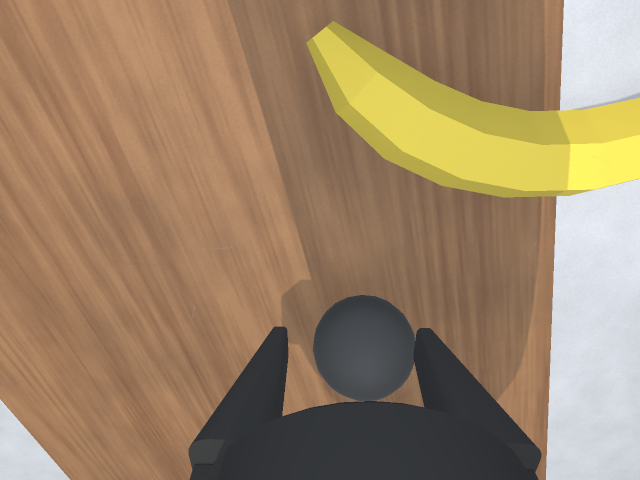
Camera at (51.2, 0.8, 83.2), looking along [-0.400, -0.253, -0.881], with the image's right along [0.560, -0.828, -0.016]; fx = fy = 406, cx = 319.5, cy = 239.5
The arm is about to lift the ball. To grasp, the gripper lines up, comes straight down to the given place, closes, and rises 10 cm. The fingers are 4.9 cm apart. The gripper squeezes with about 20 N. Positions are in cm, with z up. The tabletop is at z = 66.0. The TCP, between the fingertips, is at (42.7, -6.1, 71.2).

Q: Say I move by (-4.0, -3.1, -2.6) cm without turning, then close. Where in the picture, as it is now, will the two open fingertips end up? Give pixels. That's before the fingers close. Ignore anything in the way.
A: (302, 382) and (400, 383)

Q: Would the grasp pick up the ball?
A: No

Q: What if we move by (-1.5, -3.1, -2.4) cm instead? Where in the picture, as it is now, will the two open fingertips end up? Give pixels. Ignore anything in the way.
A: (331, 353) and (435, 355)

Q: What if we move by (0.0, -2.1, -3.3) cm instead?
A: (331, 312) and (435, 313)

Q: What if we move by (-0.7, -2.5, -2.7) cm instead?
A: (329, 334) and (434, 335)
